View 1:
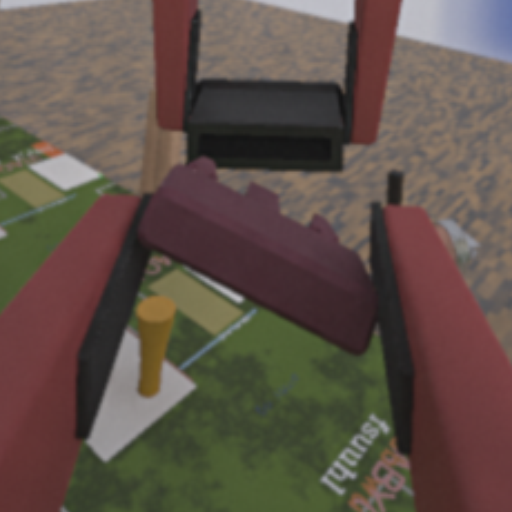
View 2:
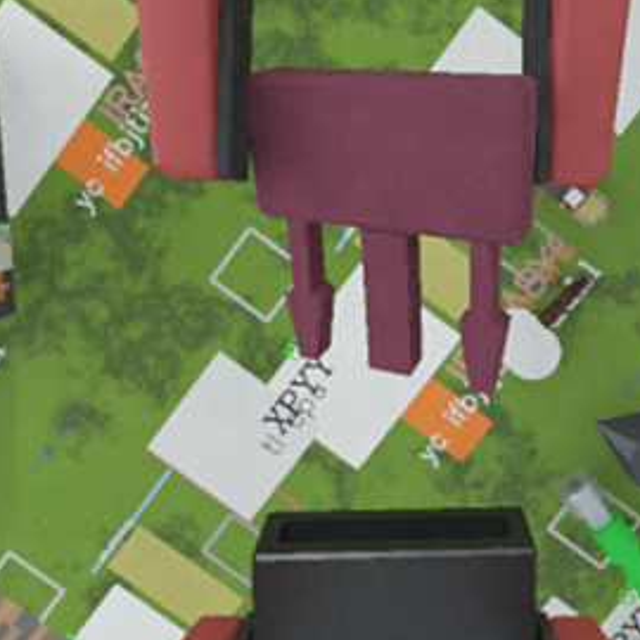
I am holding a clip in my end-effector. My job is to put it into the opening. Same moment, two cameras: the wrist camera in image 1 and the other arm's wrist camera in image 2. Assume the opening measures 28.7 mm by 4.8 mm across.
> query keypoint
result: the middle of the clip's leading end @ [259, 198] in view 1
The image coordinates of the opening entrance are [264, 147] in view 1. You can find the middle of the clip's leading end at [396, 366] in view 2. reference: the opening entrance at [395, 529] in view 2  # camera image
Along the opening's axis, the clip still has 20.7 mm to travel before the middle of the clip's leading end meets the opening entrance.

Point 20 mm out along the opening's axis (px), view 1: [260, 196]
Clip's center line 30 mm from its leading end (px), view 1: [258, 255]
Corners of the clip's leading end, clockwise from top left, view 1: [202, 155], [328, 219], [319, 243], [191, 178]
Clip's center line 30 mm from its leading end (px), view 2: [385, 126]
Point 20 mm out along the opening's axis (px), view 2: [395, 371]
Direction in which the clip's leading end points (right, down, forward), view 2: [0.02, 0.95, 0.32]
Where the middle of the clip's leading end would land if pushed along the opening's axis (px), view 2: [396, 528]
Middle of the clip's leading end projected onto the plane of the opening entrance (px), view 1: [264, 147]
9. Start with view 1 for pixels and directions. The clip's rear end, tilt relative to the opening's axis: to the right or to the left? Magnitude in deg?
Right, 1°
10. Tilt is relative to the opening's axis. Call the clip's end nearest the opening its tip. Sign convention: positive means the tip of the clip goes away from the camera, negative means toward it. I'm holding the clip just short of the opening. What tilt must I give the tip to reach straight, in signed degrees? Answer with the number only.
-15
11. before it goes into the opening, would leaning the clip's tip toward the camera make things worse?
no
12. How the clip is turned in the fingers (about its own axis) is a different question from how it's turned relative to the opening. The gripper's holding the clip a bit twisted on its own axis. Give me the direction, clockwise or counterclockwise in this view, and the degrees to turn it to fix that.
Counterclockwise, 22°
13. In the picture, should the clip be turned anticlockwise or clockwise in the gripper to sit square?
anticlockwise
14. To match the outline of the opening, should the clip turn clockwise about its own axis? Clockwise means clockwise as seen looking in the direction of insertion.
No
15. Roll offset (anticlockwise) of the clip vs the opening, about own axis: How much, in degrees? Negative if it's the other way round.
-23
